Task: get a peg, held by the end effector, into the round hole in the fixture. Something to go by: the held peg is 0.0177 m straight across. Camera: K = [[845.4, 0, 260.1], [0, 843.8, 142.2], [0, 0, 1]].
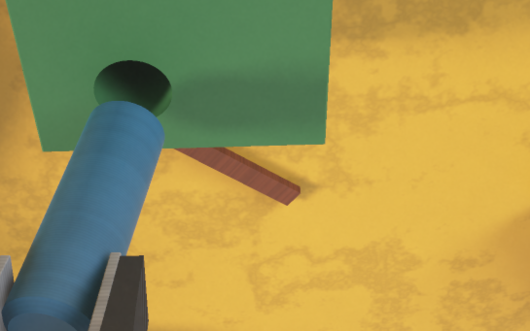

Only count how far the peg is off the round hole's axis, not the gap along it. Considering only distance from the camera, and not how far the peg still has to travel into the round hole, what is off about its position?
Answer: It is too far from the camera
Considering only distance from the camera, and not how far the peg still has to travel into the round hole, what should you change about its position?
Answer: Move it closer to the camera
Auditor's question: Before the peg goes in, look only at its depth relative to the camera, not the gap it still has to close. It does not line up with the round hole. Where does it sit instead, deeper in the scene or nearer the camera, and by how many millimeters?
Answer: Deeper in the scene, 3.9 mm
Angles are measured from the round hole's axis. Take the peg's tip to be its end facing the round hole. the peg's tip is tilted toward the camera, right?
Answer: yes
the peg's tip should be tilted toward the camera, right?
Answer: no
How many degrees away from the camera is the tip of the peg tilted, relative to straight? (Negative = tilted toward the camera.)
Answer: -2°
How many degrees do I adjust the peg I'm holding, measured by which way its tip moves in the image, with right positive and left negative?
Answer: -9°
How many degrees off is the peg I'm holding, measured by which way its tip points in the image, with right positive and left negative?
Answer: 9°
